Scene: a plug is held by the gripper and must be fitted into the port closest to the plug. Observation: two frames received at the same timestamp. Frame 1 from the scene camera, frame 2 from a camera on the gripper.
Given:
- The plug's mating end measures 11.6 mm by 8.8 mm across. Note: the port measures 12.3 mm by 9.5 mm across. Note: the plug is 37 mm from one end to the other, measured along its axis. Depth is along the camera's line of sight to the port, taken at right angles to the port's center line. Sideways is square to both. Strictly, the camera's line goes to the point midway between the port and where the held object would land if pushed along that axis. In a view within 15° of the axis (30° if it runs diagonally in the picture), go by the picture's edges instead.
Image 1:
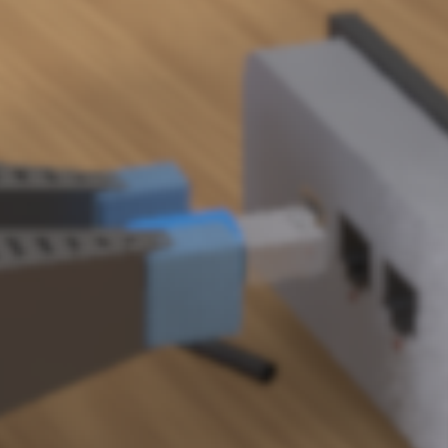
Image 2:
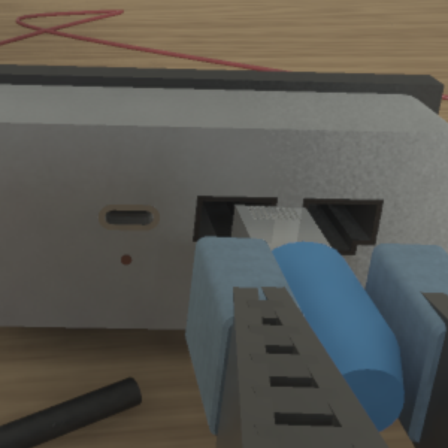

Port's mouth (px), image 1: (355, 250)
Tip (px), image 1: (315, 239)
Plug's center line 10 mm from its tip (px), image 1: (259, 247)
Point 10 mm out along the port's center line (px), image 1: (300, 259)
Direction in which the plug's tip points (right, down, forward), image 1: [0.94, -0.14, 0.31]
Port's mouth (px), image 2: (234, 219)
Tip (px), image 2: (267, 223)
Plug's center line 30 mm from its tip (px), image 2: (339, 359)
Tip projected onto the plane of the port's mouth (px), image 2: (252, 196)
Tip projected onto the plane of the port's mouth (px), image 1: (362, 231)
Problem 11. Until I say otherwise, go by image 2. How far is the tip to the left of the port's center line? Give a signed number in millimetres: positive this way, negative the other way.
-4.7
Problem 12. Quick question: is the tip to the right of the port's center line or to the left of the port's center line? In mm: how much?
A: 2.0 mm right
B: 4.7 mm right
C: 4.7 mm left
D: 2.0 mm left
B
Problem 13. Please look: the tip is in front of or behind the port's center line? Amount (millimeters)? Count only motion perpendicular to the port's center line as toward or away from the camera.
In front, 2.9 mm
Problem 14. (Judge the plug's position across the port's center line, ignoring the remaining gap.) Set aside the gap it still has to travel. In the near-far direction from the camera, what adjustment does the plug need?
Move it farther from the camera.
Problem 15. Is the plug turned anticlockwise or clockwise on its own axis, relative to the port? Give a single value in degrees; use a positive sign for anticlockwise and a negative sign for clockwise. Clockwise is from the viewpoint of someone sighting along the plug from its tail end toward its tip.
-1
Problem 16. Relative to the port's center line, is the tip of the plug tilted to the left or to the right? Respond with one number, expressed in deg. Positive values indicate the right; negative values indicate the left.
0
